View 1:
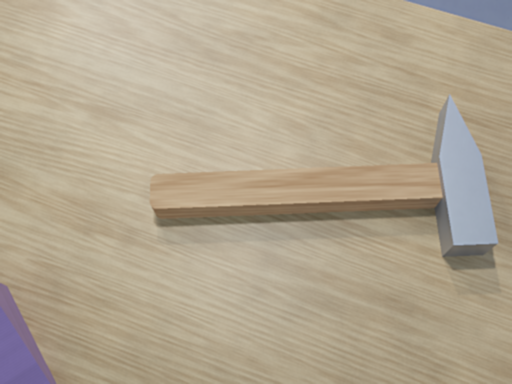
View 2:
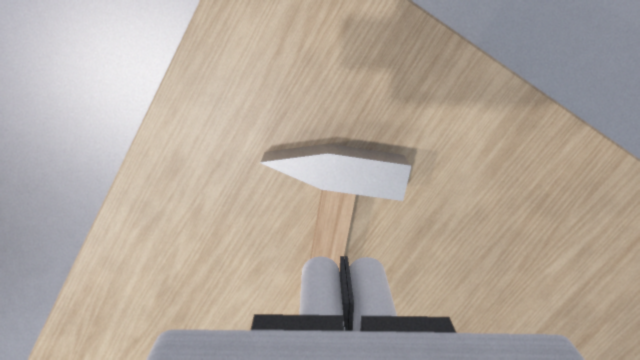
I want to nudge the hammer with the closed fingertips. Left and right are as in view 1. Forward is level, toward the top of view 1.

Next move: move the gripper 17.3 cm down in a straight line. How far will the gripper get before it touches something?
About 15.6 cm
